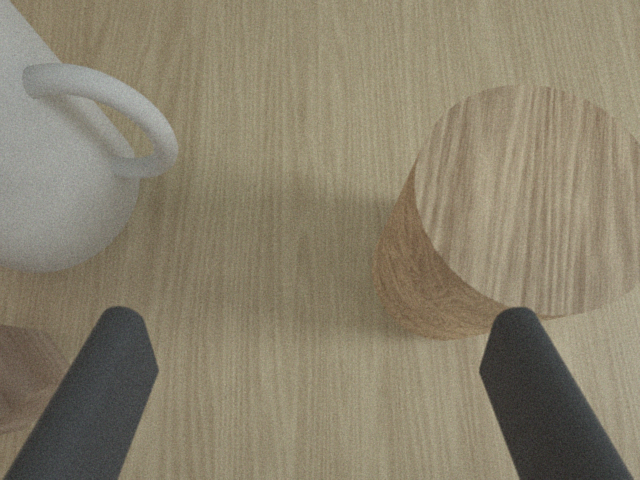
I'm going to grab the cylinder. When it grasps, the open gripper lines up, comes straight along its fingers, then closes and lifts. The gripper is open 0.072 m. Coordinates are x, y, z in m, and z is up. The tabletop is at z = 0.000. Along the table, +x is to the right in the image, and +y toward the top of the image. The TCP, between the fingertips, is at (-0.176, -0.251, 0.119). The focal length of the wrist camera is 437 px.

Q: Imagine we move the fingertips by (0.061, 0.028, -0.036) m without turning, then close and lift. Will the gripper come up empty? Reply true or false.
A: false

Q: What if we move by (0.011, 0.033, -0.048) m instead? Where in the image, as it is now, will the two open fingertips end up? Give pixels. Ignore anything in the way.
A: (245, 254) and (455, 254)
